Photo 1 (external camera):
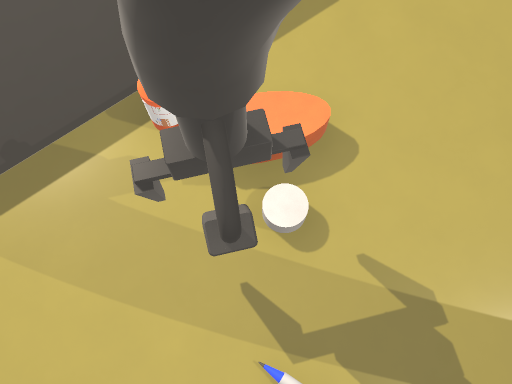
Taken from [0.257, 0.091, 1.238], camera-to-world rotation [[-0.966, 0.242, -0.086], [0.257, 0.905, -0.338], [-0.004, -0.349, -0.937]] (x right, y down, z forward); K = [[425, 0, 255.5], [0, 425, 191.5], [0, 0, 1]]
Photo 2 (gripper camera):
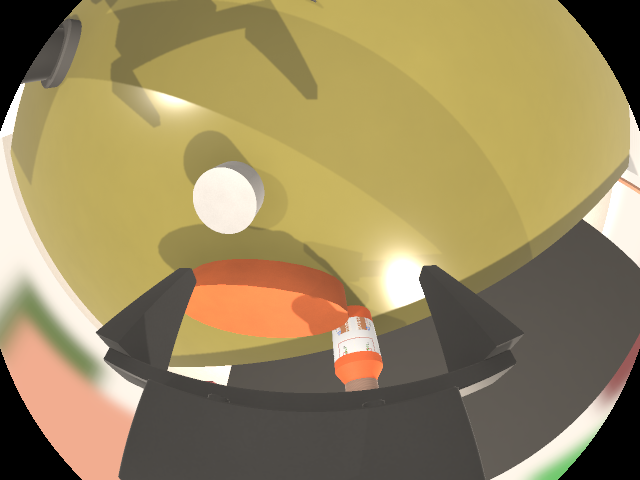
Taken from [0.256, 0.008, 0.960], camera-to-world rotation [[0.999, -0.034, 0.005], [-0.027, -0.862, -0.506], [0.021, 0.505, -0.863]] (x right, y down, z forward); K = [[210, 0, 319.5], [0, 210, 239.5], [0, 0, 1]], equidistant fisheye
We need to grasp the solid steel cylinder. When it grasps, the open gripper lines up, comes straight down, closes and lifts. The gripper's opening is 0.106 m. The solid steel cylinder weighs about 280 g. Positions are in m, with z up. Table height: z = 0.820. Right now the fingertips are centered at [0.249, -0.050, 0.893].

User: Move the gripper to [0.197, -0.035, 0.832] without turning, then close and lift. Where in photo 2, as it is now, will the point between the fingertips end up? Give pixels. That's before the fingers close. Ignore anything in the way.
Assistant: [230, 201]

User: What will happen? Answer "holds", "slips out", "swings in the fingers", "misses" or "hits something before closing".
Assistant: holds
